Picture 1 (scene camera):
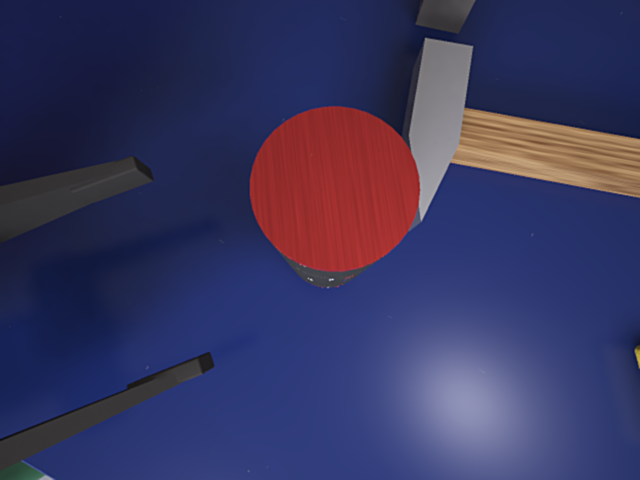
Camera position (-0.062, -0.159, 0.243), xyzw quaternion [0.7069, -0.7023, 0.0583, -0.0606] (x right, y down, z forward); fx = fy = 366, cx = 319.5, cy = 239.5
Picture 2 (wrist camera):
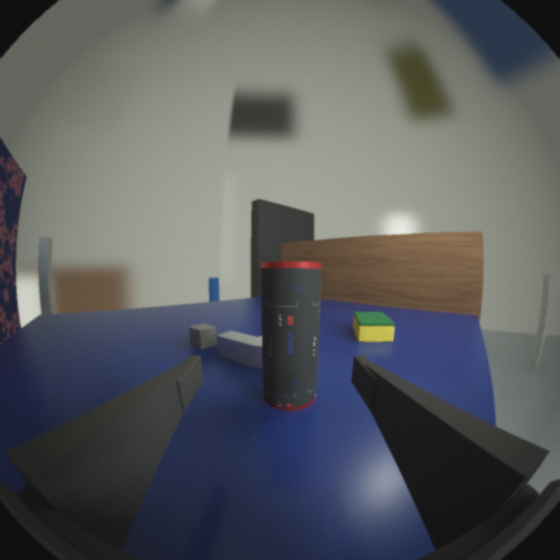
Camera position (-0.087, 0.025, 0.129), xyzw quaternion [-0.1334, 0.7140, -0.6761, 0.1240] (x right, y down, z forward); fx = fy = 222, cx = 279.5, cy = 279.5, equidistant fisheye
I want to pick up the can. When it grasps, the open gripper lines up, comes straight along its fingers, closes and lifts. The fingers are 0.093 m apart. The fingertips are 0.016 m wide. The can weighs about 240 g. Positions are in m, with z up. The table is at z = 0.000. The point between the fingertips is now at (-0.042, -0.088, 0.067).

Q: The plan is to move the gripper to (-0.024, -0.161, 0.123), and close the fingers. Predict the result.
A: It's held firmly, and lifts cleanly.
